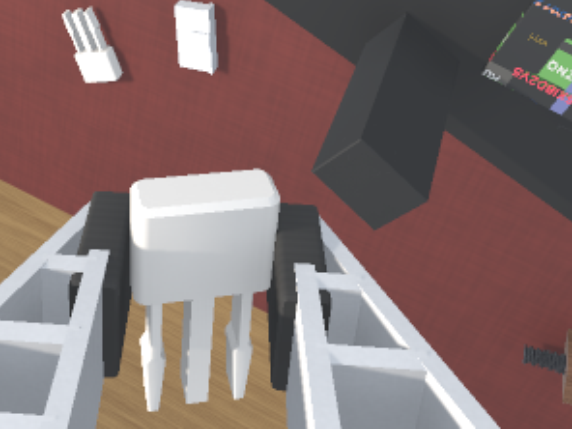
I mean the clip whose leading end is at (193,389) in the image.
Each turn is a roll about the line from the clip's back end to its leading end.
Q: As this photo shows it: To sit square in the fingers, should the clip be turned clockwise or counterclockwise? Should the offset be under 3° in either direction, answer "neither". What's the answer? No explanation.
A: Clockwise
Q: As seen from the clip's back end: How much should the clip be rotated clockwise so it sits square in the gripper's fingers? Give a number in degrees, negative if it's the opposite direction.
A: 13.9
